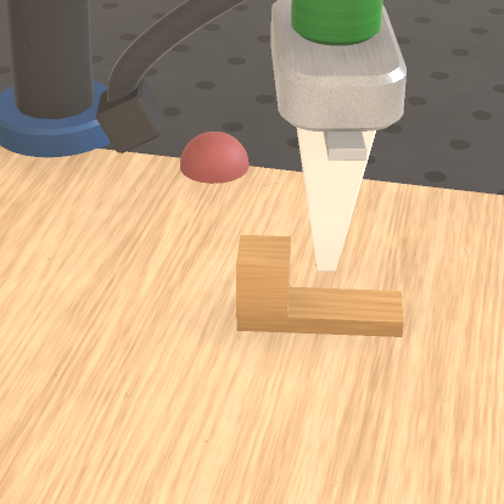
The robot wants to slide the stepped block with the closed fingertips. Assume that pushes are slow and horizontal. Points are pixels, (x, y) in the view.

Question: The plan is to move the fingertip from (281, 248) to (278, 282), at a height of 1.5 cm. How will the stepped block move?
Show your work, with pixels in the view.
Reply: In the view, it goes mostly down.
The center of mass is at (292, 293).
The push's line passes left of the center of mass.
Pushing down, left of the center of mass, turns it counterclockwise.
Answer: It slides, and turns counterclockwise by about 15° (seen from above).
